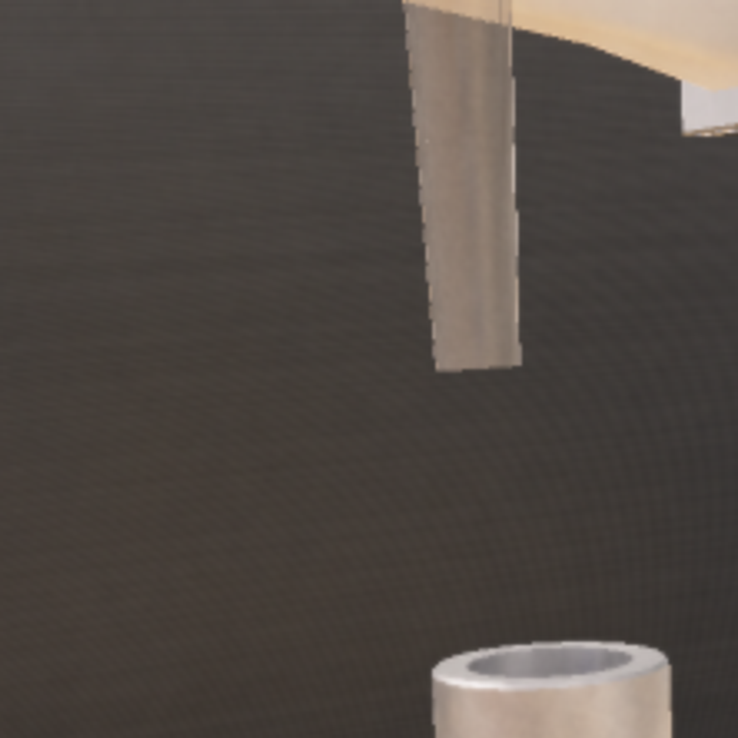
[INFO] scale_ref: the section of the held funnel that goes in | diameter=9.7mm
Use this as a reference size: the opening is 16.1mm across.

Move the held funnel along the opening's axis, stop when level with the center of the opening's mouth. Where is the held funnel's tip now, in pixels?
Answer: (494, 668)
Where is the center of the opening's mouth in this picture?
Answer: (549, 662)
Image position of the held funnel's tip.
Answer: (477, 367)
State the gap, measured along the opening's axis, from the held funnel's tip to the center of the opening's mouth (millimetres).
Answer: 28.2
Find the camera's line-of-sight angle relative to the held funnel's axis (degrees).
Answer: 88
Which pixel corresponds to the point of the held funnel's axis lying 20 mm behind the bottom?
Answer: (465, 139)
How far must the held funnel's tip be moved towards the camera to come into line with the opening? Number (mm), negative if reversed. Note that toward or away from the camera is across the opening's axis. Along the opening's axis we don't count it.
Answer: -2.1
